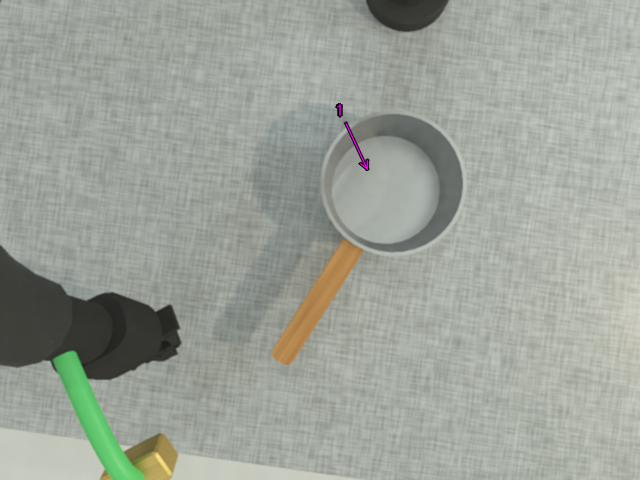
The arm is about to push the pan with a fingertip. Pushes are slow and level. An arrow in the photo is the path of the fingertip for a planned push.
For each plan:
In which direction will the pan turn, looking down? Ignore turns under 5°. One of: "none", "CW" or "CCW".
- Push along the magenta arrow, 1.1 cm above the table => none
